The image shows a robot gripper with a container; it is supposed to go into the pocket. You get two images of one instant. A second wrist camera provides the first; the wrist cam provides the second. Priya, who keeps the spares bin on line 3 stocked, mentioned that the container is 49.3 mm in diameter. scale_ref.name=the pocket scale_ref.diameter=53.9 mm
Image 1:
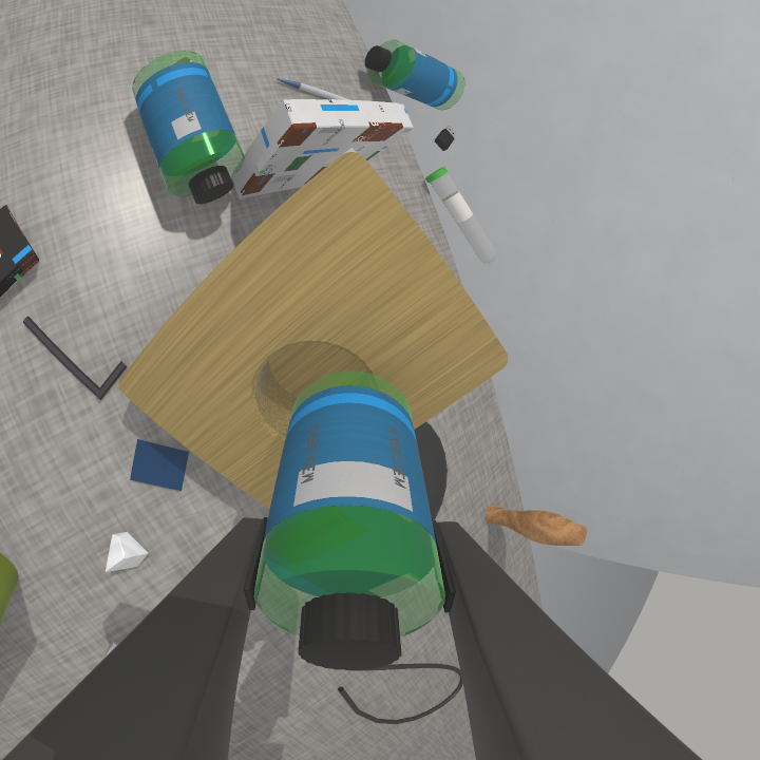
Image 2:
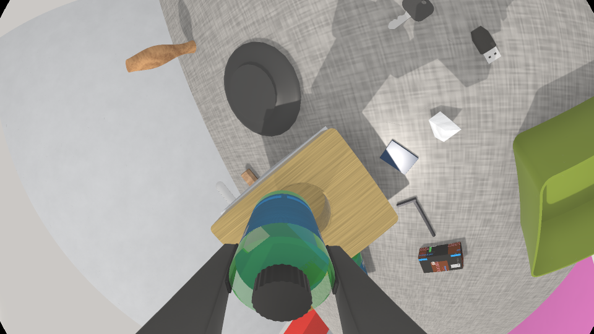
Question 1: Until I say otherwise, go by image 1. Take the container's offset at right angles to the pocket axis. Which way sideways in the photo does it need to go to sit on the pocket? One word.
left

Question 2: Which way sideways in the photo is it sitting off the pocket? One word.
right

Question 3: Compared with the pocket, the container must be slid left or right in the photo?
Left

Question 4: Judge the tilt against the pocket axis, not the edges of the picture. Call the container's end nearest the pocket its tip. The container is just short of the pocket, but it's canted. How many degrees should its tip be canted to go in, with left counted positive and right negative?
+3°

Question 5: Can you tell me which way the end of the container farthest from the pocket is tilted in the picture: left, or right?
Left

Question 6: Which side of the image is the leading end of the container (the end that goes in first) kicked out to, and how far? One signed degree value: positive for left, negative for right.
-3°
